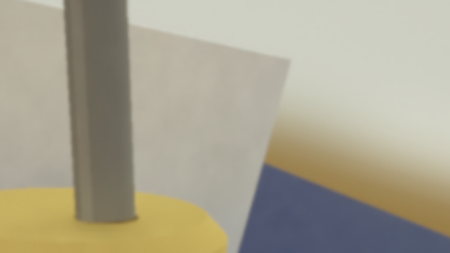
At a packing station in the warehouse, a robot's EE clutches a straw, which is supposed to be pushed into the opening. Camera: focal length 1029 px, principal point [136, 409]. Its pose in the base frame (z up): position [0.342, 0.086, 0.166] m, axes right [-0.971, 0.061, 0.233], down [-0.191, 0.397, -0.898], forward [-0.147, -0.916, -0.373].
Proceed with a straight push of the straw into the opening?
No. Swing the straw's rear end 3 degrees right and 3 degrees closer to the camera, pivoting on its tip. Shift the straw 2.4 mm farther from the camera. Then slide it straight in.

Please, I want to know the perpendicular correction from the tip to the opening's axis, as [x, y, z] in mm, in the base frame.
[-0.2, -2.4, 0.0]

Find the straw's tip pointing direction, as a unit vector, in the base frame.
[-0.26, 0.07, -0.96]

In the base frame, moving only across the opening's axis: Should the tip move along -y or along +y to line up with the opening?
-y
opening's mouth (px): [106, 216]
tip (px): [105, 217]
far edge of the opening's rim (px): [106, 210]
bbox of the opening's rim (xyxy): [72, 210, 139, 223]
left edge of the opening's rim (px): [72, 216]
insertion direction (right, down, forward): [-0.02, 0.93, 0.37]
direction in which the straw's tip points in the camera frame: [0.04, 0.94, 0.33]
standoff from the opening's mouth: 0.4 mm
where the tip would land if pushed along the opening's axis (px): [105, 221]
